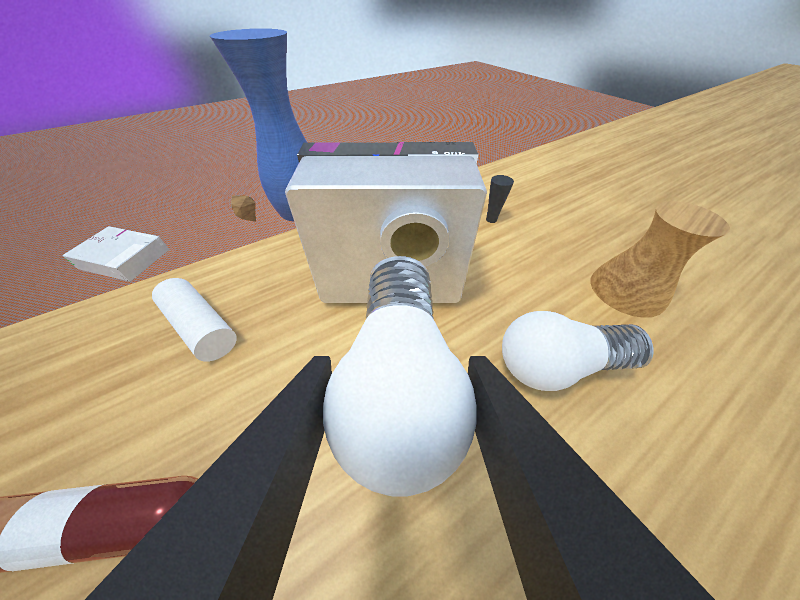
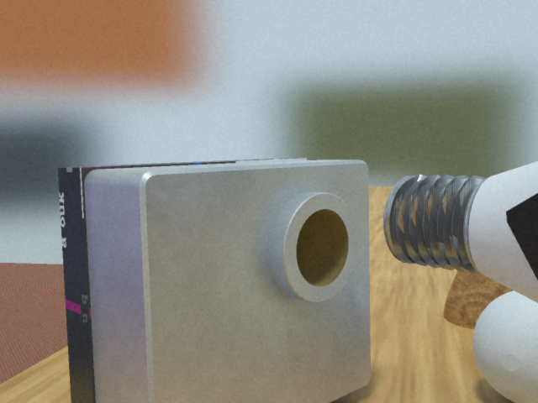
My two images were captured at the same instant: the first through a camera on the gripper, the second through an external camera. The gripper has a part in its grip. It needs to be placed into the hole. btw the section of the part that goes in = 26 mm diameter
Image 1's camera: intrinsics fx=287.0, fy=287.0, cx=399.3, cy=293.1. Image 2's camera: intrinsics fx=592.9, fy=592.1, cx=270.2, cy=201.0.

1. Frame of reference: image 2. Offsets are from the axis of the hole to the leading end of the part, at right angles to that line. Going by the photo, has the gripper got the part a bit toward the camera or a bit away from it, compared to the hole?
A bit toward the camera, 10.7 mm.
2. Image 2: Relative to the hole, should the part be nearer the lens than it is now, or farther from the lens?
Farther
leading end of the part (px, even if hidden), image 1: [399, 277]
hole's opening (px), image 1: [414, 243]
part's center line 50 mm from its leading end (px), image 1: [399, 390]
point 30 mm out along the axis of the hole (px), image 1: [416, 282]
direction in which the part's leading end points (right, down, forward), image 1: [0.00, -0.75, 0.66]
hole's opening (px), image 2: [323, 247]
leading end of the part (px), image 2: [407, 218]
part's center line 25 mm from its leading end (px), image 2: [490, 225]
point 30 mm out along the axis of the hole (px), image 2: [395, 258]
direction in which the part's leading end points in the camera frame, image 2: [-0.68, -0.05, 0.73]
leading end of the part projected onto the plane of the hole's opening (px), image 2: [306, 210]
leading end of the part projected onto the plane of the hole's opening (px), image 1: [399, 222]
